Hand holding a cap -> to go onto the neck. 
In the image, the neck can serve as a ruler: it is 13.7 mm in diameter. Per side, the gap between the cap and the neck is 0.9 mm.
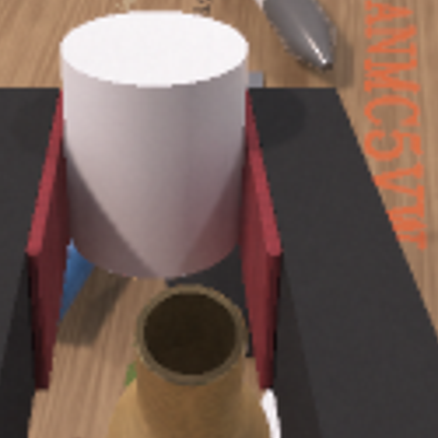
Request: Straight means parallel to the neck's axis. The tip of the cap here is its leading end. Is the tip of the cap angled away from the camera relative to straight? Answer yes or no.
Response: no

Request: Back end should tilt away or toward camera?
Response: toward

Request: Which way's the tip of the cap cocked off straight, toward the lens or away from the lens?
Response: Toward

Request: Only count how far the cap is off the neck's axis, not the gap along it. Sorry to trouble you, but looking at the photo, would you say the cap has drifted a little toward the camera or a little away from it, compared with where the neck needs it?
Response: away

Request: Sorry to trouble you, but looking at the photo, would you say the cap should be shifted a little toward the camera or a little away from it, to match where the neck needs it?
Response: toward

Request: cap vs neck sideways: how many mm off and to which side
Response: 4.0 mm, left

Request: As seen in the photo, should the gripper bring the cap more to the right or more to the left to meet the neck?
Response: It should bring it more to the right.

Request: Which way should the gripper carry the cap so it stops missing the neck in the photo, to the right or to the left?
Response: It should carry it to the right.
